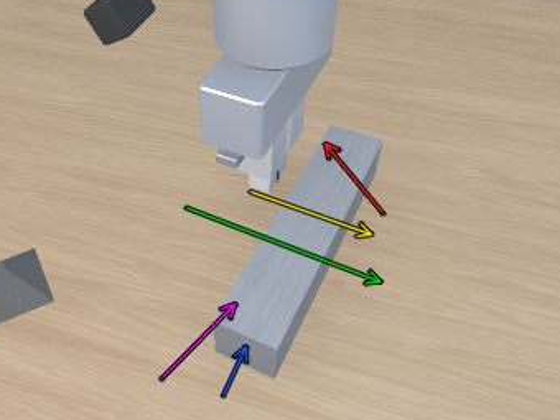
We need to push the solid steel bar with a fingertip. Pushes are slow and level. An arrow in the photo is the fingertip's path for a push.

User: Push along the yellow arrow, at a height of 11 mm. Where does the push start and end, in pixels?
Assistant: From [250, 191] to [371, 234]

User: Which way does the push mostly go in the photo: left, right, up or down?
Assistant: right

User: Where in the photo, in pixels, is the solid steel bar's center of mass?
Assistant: [305, 237]

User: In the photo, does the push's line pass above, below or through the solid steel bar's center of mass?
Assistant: Above it

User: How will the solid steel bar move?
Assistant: It slides, and turns clockwise by about 35° (seen from above).
